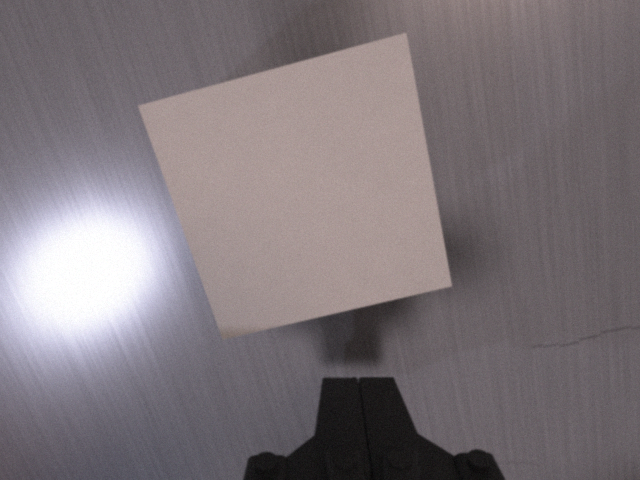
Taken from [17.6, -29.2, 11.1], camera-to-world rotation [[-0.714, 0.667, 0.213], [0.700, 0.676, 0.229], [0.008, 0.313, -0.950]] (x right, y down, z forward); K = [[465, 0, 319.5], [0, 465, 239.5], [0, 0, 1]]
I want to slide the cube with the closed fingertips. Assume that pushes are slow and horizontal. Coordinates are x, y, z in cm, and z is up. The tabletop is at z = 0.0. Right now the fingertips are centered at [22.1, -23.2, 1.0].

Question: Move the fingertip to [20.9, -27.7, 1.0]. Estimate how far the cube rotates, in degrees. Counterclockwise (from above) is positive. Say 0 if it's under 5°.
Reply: -14

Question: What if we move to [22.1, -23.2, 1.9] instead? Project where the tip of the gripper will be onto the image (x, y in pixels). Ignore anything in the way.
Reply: [359, 415]

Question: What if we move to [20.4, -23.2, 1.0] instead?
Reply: [408, 352]
